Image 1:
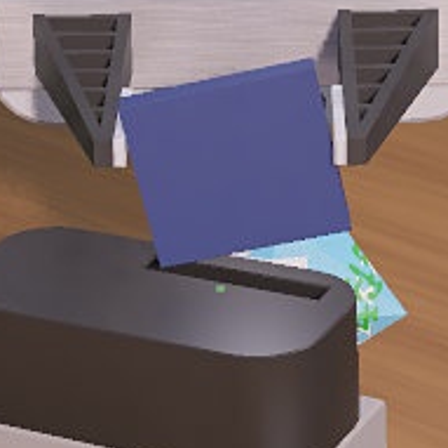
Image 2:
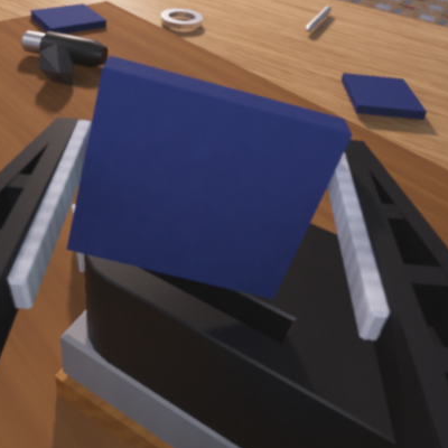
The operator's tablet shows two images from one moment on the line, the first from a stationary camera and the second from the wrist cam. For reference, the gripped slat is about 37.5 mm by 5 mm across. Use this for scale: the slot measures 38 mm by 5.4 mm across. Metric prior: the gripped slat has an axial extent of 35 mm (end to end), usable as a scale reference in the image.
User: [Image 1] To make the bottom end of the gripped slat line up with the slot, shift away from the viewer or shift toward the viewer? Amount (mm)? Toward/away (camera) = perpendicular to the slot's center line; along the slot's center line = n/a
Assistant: 2 mm toward
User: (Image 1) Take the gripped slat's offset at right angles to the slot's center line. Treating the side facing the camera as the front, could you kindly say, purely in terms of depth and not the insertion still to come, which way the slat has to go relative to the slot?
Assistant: Toward the front
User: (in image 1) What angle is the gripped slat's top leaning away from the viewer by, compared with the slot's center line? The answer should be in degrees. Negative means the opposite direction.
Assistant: -4
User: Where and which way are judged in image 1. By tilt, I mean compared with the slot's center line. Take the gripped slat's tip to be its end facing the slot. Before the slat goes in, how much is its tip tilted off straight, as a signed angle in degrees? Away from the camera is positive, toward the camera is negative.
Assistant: +4°
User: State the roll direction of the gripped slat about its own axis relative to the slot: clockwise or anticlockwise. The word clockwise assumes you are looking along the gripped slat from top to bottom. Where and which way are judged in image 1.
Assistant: anticlockwise
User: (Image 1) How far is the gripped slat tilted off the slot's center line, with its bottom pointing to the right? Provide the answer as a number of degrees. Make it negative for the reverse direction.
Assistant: 10
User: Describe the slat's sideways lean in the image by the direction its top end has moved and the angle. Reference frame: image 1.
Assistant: Left, 10°
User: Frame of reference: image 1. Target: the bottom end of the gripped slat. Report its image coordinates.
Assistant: (255, 243)
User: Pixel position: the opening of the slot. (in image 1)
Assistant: (234, 277)
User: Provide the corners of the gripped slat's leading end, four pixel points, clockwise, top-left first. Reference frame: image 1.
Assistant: (161, 255), (350, 218), (351, 231), (161, 268)
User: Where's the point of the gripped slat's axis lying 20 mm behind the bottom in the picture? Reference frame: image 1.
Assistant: (232, 153)
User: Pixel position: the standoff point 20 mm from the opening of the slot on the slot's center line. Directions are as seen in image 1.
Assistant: (229, 182)
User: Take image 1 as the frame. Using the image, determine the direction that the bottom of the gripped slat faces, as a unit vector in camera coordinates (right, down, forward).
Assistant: [0.26, 0.86, 0.44]
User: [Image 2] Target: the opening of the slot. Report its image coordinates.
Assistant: (194, 281)
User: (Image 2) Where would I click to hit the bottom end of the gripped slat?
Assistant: (172, 265)
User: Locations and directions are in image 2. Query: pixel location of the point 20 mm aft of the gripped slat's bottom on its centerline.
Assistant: (202, 176)
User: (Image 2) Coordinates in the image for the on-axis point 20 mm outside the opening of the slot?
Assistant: (204, 200)
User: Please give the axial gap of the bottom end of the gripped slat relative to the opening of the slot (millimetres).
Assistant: 6
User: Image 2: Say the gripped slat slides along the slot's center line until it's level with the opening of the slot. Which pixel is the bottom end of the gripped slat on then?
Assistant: (170, 288)
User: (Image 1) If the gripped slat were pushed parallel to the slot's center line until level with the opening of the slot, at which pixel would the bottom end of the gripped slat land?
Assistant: (257, 271)
